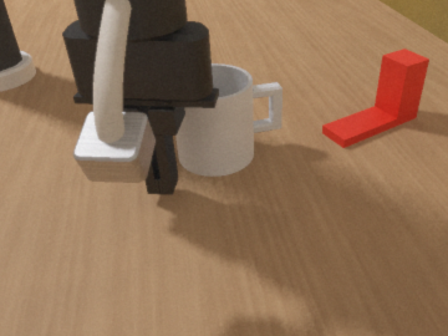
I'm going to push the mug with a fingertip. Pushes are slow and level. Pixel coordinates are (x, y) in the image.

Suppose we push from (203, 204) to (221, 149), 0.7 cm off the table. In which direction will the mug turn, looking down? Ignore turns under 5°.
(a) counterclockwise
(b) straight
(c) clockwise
b
